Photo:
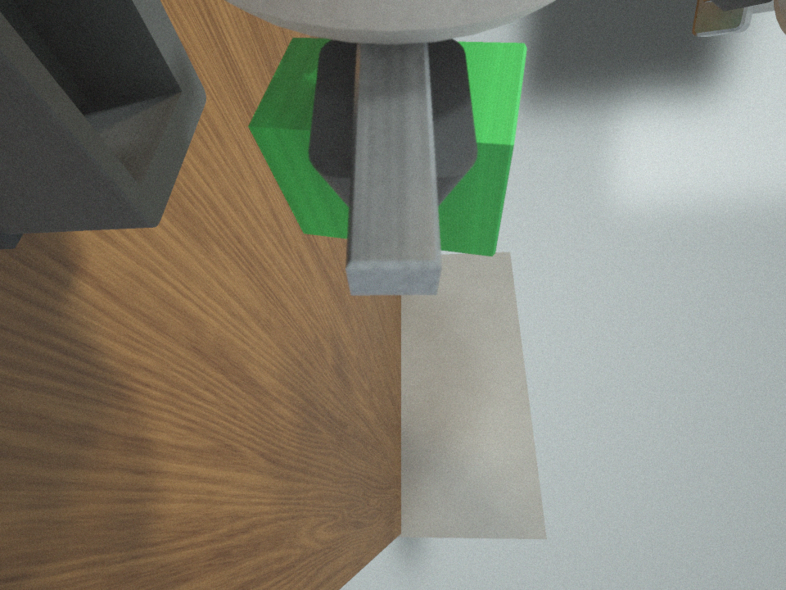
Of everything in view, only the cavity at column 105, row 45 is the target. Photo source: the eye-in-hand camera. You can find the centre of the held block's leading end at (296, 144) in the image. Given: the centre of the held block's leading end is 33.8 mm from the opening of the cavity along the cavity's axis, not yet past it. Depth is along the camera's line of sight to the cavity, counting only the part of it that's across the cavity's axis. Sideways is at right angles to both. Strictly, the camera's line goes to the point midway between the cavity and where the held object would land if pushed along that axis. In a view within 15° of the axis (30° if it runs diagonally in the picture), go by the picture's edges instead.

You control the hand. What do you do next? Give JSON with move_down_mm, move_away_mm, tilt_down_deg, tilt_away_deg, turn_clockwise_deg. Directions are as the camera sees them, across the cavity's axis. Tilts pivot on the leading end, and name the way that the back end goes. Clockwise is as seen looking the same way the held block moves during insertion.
{"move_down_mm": -22.8, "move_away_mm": -11.0, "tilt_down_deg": -6, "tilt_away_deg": 11, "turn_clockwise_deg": 4}
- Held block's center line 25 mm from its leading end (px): (394, 152)
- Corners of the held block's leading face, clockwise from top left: (290, 42), (328, 157), (301, 230), (247, 126)
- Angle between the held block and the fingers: 84°
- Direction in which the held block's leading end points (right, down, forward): [-0.97, -0.14, 0.20]
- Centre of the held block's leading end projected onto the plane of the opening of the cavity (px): (165, 152)
